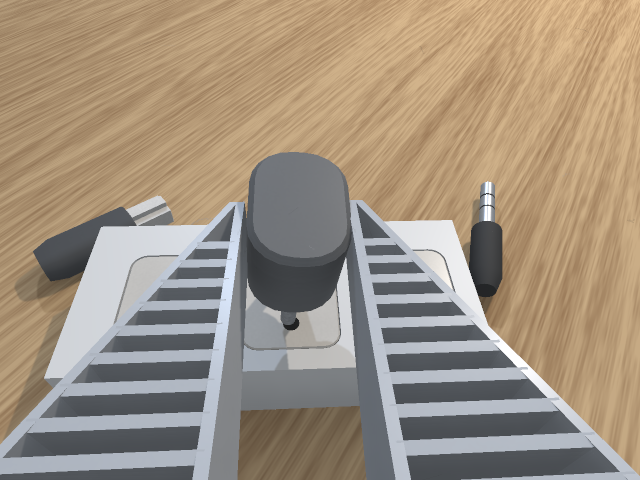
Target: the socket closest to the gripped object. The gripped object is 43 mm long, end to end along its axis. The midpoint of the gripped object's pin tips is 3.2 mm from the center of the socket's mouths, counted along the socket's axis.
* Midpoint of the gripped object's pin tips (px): (287, 289)
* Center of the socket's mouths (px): (290, 296)
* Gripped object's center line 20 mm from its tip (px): (292, 254)
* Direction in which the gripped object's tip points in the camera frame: [-0.12, 0.56, 0.82]
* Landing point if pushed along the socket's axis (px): (288, 295)
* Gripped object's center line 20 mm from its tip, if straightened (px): (285, 246)

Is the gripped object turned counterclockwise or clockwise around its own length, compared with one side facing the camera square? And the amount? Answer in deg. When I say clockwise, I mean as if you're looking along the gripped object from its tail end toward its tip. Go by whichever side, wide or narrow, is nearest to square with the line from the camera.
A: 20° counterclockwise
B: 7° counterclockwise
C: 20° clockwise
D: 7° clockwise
B

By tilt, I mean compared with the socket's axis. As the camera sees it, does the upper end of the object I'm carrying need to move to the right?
No

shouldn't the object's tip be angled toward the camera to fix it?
yes

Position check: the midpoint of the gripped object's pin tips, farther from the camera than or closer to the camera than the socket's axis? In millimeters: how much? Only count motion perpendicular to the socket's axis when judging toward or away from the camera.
0.3 mm farther
